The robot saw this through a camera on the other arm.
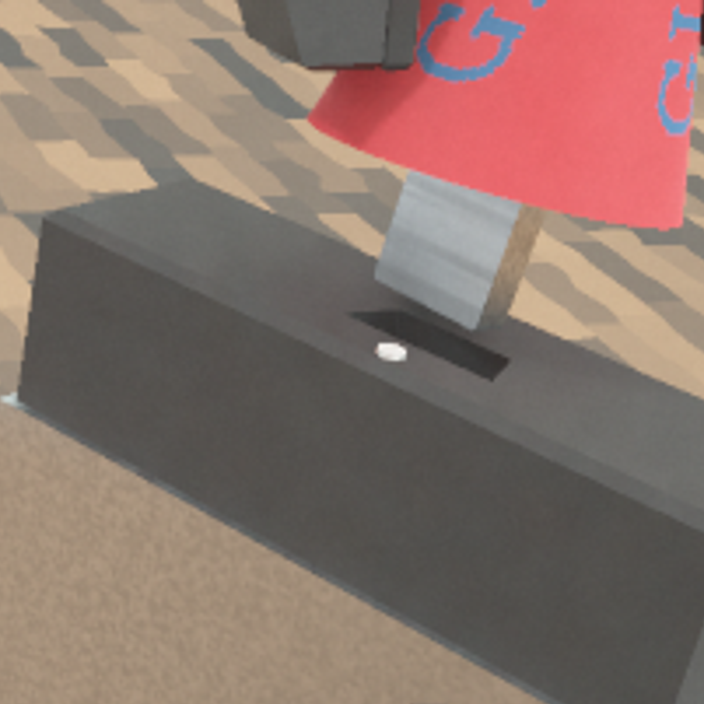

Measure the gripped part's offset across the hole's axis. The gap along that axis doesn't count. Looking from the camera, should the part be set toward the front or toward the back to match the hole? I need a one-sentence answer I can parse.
It should be set toward the front.
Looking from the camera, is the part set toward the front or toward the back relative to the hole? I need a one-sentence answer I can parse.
It is set toward the back.
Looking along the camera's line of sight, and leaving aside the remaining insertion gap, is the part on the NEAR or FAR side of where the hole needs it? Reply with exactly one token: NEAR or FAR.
FAR
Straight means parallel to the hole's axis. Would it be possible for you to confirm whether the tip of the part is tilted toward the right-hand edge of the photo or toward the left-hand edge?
It is tilted toward the left-hand edge.
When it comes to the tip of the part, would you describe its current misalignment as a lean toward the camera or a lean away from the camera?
Toward
